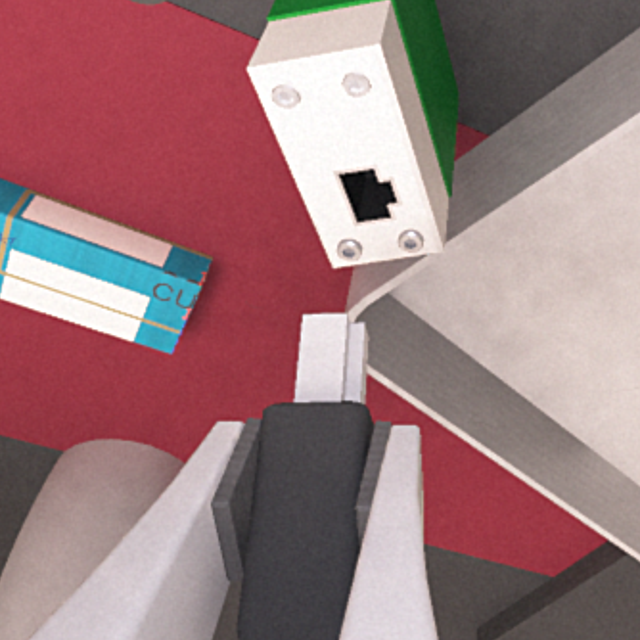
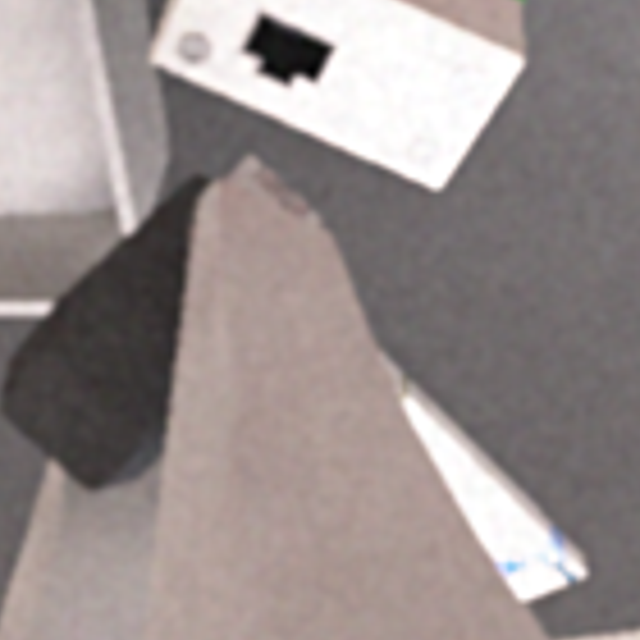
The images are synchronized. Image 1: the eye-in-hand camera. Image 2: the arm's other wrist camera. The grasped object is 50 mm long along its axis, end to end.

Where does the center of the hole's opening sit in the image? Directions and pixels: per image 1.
(365, 196)
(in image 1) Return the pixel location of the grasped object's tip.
(331, 329)
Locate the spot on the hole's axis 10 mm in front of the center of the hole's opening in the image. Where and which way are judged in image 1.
(358, 229)
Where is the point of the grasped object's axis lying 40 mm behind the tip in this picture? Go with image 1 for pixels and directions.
(309, 605)
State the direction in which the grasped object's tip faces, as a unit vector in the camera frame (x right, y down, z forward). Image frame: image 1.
[-0.04, -0.84, 0.54]
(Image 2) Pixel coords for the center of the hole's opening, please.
(289, 48)
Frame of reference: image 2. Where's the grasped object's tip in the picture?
(272, 203)
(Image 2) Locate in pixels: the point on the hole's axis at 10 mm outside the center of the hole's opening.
(281, 84)
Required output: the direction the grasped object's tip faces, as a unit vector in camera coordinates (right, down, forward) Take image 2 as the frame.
[0.43, -0.50, 0.75]
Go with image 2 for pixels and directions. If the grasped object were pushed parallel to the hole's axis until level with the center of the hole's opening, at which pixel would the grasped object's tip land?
(303, 53)
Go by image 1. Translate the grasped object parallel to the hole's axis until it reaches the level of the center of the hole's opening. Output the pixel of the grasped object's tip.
(361, 187)
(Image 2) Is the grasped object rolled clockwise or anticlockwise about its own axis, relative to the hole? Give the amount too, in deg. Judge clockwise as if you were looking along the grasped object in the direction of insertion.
Clockwise, 11.1 degrees
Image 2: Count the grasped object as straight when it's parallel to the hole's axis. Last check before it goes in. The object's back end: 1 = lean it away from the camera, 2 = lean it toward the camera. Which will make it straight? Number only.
1
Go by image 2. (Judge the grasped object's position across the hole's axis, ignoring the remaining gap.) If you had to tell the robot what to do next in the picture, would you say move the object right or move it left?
I'd say move it left.
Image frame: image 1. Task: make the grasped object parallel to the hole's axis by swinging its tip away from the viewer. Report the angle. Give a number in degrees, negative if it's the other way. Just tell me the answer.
16.3
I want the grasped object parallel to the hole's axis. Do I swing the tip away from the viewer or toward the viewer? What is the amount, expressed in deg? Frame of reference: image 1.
Away, 16.3 degrees
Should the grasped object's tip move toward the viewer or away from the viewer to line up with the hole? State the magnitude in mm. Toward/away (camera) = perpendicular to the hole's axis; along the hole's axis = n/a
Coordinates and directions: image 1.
Away, 1.9 mm
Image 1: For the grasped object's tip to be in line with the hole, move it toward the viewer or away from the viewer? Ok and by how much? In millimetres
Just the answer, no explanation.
Away, 1.9 mm
